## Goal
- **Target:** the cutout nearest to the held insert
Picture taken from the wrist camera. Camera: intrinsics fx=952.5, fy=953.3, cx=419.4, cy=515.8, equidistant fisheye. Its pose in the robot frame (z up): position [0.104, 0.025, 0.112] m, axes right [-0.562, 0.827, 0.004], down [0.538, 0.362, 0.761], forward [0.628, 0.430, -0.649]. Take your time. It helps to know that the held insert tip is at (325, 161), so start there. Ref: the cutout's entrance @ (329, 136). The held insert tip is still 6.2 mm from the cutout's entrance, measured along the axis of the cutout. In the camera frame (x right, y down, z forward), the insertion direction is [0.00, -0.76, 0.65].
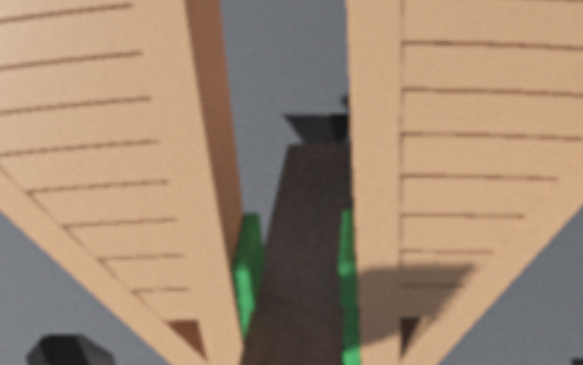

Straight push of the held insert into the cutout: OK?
Yes. It's lined up and straight, so slide it straight in.
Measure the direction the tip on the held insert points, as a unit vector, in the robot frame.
[0.00, 0.00, -1.00]
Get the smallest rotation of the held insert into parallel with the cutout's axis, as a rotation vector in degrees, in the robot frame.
[0, 0, 0]
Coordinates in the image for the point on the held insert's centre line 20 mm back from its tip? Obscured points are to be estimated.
(309, 263)
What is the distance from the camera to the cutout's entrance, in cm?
11.1 cm
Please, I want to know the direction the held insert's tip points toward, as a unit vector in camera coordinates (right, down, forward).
[0.00, -0.76, 0.65]
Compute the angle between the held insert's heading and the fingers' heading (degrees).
85°
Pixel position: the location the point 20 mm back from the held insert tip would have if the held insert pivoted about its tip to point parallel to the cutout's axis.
(309, 263)
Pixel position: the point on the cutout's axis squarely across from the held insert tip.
(325, 161)
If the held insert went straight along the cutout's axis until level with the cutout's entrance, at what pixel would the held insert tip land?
(329, 136)
